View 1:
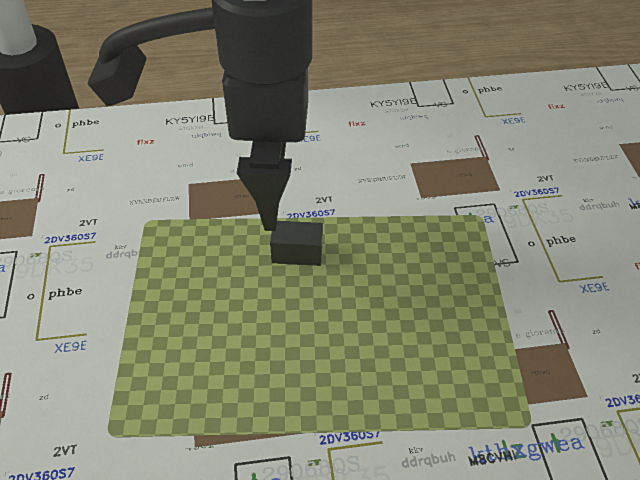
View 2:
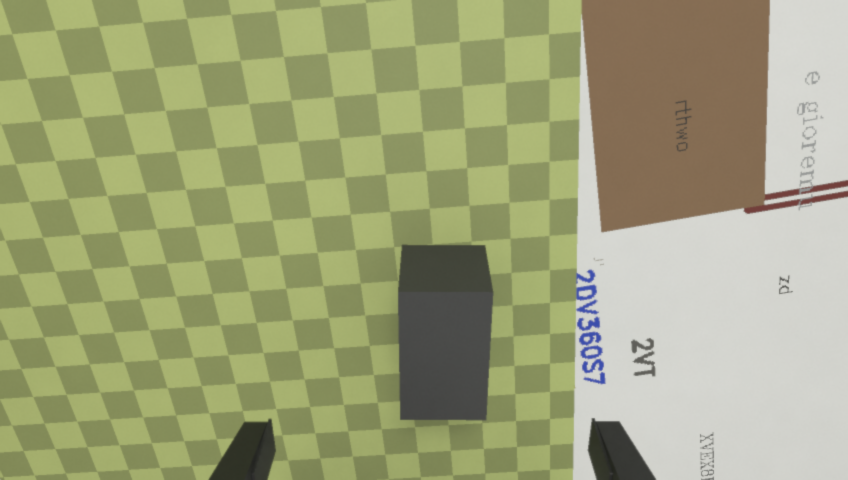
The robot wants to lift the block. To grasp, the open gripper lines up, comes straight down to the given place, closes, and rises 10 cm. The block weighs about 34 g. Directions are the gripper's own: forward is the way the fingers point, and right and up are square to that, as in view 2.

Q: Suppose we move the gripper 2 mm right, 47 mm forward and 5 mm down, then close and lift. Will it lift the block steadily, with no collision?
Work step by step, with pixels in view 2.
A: Open fingertips: [319, 330] and [559, 329]
Their height above the table: 34 mm
Way in: clear.
Between the pads: nothing. They close 4 mm short of it.
Answer: No.

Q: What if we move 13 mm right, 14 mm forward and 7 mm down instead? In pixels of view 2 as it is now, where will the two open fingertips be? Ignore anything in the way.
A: [343, 417] and [629, 417]

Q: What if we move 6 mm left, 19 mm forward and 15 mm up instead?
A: [259, 328] and [552, 327]

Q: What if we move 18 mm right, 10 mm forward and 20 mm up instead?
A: [357, 329] and [673, 328]

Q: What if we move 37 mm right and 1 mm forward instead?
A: [442, 431] and [758, 431]

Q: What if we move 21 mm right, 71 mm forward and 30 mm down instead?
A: [392, 355] and [598, 355]

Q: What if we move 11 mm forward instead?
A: [283, 401] and [579, 400]
